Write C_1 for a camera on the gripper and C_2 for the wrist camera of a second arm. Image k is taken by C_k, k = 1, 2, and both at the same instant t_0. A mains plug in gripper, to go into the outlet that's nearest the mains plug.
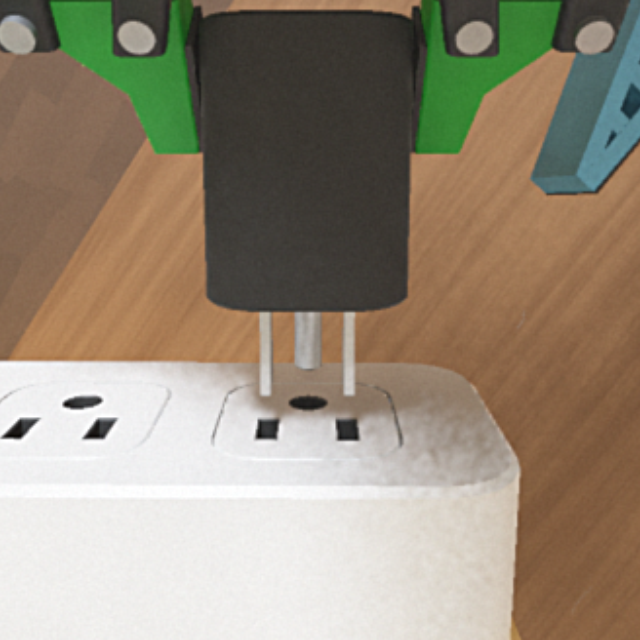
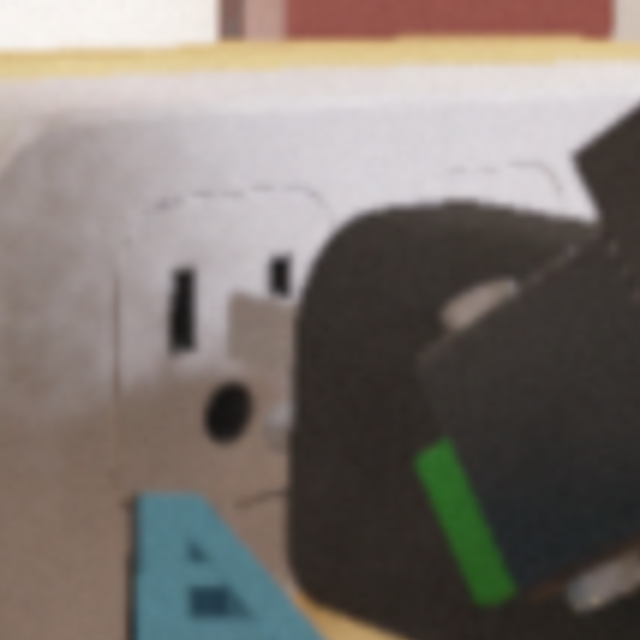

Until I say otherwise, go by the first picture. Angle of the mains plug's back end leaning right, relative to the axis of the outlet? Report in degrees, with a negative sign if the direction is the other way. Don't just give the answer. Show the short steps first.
Leading end at [307, 378]
50 mm back along its center line: [307, 64]
If it were straight, that would be at [308, 64]
The difference has a component of 1.3 px left
At about 6.59 px/mm, that's 1.3 / 6.59 = 0.2 mm
Its back end leans asin(0.2 / 50) = 0° that way
Final answer: 0
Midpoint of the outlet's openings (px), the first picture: [307, 416]
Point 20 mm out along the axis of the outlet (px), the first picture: [308, 298]
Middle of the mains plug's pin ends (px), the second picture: [278, 366]
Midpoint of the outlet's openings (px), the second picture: [230, 354]
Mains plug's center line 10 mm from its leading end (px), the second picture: [355, 389]
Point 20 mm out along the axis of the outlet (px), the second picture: [383, 397]
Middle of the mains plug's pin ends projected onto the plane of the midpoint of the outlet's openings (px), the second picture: [230, 353]
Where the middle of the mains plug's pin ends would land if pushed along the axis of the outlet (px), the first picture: [307, 416]
